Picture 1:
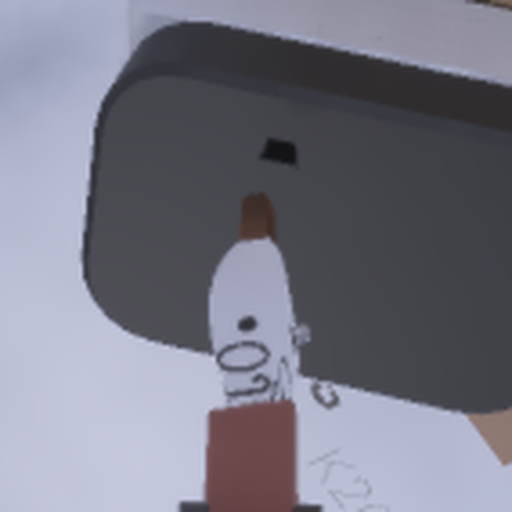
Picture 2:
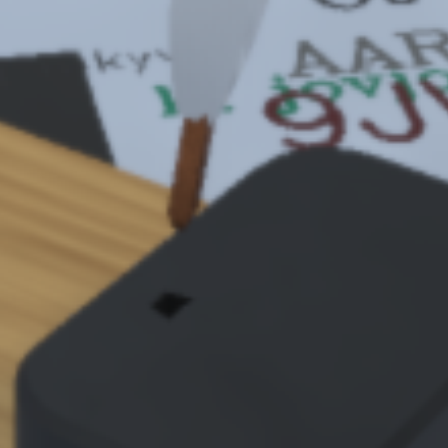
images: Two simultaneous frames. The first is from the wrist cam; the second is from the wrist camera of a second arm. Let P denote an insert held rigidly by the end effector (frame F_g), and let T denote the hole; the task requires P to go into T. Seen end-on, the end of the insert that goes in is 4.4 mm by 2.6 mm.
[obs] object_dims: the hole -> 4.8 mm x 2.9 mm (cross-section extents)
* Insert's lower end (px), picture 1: (256, 198)
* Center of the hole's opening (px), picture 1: (280, 152)
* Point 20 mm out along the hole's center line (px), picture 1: (249, 224)
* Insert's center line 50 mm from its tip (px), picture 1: (252, 443)
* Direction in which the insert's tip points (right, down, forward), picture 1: [0.05, -0.63, 0.77]
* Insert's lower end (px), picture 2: (179, 226)
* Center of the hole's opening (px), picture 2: (170, 302)
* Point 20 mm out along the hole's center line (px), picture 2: (175, 146)
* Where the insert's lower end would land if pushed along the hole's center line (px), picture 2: (176, 309)
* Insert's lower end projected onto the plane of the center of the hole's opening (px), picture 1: (273, 160)
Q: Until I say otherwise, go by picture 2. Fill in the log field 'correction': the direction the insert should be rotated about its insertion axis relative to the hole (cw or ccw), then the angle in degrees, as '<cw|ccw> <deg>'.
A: cw 18
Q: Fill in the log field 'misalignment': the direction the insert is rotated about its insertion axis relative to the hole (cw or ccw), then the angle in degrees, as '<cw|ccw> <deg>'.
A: ccw 18
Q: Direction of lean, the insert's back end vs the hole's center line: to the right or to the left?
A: Right
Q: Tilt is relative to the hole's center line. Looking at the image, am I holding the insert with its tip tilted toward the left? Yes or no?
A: Yes
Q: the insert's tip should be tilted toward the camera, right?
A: no
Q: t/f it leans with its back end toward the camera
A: false
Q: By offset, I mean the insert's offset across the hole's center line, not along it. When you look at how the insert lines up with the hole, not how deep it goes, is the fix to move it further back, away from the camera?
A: Yes
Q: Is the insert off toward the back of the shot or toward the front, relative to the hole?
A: Toward the front
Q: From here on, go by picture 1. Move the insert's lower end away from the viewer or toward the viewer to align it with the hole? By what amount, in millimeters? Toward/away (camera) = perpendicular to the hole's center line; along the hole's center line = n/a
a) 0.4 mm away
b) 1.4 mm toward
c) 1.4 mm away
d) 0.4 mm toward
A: b
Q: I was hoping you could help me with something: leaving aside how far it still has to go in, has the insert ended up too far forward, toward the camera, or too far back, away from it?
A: back
